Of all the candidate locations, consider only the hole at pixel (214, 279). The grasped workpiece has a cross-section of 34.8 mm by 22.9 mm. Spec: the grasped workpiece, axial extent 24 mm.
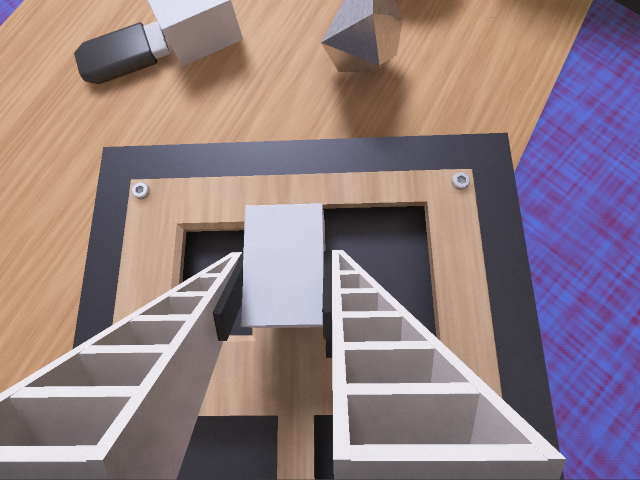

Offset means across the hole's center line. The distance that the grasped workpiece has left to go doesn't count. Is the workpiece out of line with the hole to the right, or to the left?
right
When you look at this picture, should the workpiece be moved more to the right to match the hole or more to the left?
left
